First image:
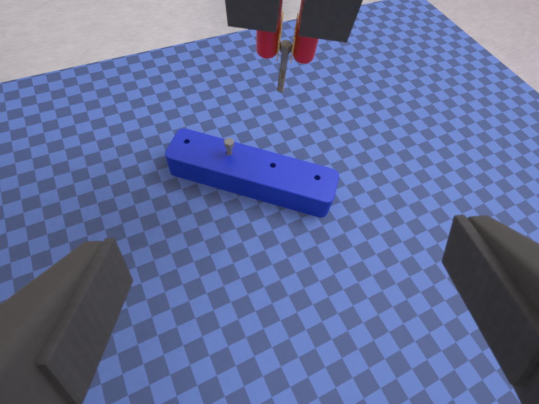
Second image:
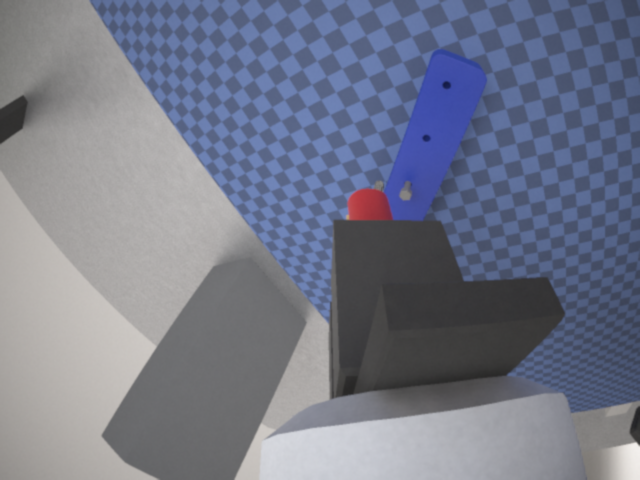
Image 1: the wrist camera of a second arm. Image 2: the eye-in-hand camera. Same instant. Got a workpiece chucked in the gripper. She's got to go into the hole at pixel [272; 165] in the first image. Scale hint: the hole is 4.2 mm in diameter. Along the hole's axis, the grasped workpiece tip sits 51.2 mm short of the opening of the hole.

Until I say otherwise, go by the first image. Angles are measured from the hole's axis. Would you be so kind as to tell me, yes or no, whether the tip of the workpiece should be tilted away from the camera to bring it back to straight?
No

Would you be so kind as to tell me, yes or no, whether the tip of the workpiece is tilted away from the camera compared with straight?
Yes

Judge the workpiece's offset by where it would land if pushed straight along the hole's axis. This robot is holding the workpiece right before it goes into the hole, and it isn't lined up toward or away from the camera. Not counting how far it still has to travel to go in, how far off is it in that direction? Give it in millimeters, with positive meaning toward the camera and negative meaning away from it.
-16 mm

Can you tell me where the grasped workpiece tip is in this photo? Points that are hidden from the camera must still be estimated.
(280, 90)

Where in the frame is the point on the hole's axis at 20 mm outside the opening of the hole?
(275, 145)

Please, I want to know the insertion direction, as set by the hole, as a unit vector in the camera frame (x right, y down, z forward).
[-0.08, 0.52, 0.85]

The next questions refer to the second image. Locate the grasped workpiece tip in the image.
(379, 184)

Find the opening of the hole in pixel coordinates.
(426, 138)

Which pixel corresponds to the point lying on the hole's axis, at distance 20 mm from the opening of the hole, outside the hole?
(424, 155)

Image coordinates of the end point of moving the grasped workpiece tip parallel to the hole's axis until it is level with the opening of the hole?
(396, 135)

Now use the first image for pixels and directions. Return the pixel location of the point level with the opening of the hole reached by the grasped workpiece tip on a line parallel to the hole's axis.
(272, 147)

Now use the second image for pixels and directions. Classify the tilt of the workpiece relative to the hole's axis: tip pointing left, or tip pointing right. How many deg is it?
Can't tell exactly from this view: somewhere between 42.0° left and 5.0° right. A closer look or another angle would help.
